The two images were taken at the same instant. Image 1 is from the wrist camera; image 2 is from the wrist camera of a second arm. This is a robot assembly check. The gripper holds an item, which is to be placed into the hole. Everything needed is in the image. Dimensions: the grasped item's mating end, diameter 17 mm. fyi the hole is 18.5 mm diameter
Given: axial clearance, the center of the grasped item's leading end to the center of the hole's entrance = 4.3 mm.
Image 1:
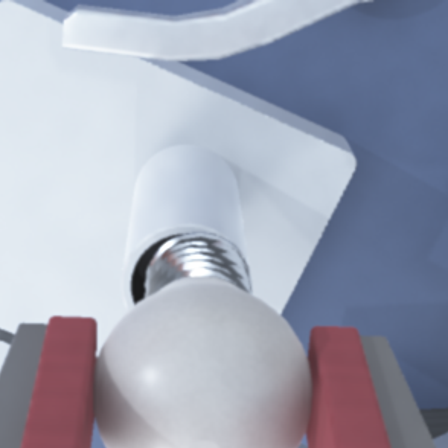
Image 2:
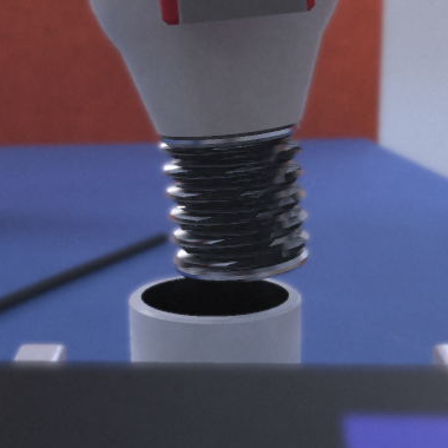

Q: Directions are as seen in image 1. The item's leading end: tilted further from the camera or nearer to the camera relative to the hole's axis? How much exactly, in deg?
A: Nearer, 5 degrees
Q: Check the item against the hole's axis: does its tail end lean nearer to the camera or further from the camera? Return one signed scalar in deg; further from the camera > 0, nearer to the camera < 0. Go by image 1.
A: 5
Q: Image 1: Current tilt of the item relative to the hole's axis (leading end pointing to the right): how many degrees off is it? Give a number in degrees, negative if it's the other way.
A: 0
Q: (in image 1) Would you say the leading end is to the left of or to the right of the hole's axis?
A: Right
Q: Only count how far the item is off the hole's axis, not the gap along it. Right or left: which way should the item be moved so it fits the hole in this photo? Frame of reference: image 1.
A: left
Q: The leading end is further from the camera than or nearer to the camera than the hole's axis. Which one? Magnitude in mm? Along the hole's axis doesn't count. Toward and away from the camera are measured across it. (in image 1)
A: Nearer, 3.1 mm
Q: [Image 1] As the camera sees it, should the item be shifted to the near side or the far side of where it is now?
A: the far side
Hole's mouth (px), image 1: (186, 286)
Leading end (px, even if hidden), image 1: (198, 277)
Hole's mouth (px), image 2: (215, 294)
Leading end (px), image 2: (242, 264)
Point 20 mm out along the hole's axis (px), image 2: (213, 133)
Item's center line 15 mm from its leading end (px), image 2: (230, 141)
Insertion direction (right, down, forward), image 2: [0.01, 0.96, 0.28]
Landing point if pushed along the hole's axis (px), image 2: (242, 298)
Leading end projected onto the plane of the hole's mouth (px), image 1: (198, 268)
